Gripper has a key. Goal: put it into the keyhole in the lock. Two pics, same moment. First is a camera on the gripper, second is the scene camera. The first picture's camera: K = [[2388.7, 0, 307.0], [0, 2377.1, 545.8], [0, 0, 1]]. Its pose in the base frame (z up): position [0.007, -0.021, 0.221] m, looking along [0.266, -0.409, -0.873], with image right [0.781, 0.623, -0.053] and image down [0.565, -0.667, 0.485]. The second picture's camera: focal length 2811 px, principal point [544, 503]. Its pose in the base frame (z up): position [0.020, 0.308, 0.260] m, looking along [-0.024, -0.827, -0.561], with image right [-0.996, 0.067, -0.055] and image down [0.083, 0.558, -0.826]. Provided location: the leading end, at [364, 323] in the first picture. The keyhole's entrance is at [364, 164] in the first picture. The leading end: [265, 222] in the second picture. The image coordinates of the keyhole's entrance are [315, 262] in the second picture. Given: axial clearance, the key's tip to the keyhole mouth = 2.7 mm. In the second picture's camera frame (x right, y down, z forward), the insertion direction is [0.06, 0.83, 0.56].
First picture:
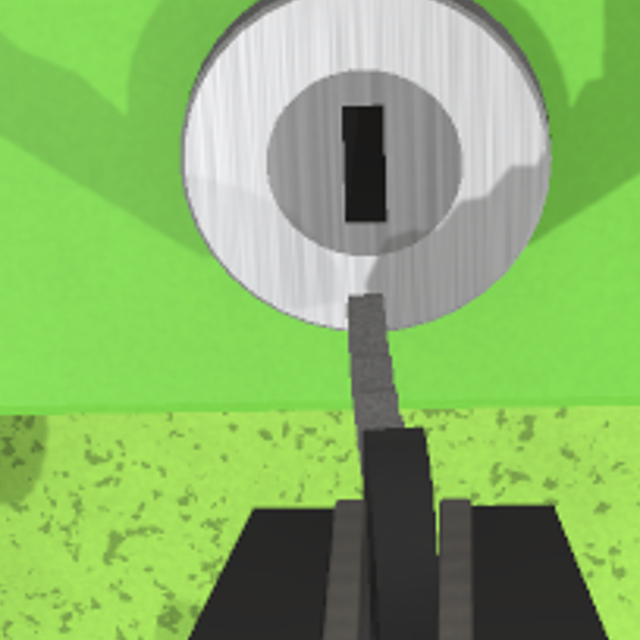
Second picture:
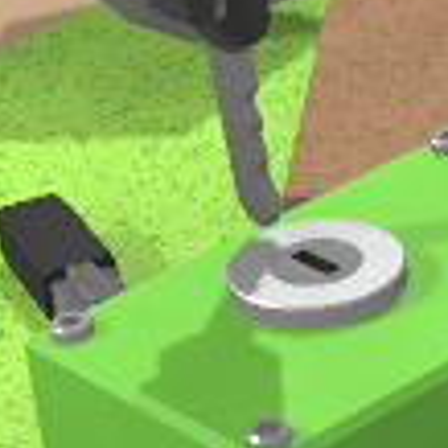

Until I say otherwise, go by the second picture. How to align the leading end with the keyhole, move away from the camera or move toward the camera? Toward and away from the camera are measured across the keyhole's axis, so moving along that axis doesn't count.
Toward

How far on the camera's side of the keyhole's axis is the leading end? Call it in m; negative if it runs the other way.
-0.0096

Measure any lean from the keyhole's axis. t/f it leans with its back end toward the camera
true

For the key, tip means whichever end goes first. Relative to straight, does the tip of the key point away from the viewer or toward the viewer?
away

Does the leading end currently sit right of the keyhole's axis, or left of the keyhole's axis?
Left

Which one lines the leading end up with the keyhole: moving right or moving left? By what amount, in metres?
Right, 0.0070 m

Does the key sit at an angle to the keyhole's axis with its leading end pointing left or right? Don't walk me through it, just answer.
Right
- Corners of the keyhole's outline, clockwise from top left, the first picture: [341, 105], [383, 104], [387, 222], [345, 223]
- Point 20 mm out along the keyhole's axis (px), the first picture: [354, 265]
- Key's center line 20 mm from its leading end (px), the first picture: [380, 435]
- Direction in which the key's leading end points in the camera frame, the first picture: [-0.03, -0.47, 0.88]
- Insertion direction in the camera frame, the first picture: [0.05, -0.49, 0.87]
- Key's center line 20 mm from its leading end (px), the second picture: [243, 111]
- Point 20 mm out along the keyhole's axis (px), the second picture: [302, 145]
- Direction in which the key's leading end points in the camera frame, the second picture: [0.11, 0.78, 0.62]
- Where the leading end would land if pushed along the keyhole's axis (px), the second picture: [267, 237]
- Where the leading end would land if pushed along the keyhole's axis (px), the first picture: [365, 309]

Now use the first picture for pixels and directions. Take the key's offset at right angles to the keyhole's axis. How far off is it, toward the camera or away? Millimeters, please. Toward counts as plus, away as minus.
-11.8 mm
